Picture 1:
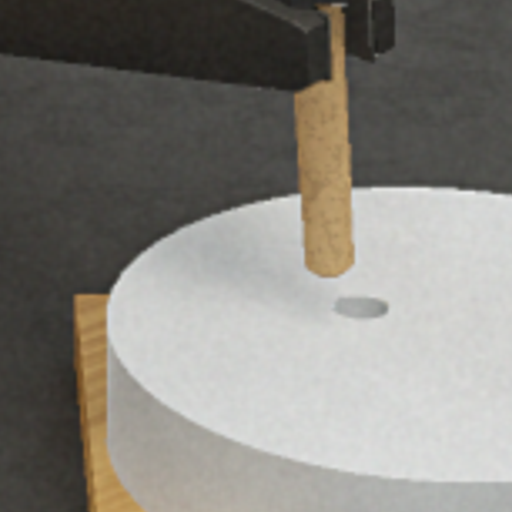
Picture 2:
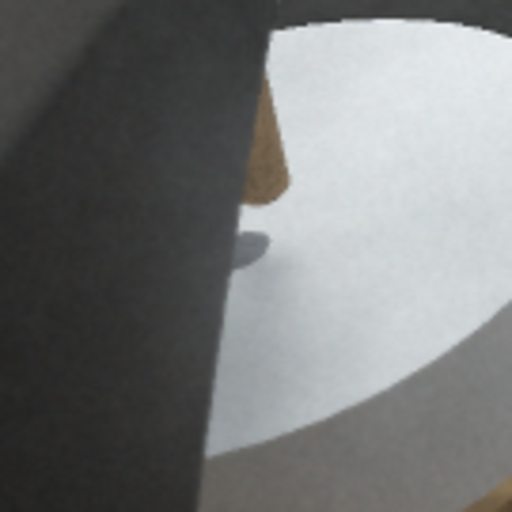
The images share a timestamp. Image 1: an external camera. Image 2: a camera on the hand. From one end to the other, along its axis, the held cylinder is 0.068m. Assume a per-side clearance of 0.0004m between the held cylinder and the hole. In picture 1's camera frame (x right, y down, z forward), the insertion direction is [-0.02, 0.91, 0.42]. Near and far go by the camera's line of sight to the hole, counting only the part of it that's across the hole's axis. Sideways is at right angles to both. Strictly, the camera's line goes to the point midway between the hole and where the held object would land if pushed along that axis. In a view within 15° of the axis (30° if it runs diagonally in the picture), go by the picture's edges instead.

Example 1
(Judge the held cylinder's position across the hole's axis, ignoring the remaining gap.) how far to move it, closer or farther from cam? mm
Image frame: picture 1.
farther, 4 mm

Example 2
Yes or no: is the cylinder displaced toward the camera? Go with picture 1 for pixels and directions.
Yes

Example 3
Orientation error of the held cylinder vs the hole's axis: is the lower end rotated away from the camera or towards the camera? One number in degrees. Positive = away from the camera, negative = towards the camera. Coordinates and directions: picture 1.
5

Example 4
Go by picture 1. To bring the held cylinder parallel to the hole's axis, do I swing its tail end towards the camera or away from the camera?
away

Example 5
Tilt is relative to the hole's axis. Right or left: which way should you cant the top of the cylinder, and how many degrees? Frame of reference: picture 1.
Right, 5 degrees

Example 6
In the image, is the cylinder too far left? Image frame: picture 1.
Yes

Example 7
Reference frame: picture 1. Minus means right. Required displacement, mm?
-4 mm
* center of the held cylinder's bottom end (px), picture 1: x=330, y=269
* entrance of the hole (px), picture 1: x=360, y=306
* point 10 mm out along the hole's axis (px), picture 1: x=364, y=238
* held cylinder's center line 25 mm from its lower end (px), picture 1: x=320, y=99
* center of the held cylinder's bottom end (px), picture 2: x=261, y=194
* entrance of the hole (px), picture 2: x=235, y=249
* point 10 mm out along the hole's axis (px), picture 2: x=204, y=171
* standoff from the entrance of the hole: 7 mm
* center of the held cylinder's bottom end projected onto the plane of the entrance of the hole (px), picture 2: x=281, y=248
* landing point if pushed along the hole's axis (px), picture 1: x=328, y=316

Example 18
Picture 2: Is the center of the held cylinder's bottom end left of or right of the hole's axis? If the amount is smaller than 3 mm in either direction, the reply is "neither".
right

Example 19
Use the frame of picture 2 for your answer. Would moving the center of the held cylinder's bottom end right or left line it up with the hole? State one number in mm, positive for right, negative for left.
-5

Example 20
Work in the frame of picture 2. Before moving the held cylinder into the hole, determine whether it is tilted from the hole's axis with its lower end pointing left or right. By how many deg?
left, 6°

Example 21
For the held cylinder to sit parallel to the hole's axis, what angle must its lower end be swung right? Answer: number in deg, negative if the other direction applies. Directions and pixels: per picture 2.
6
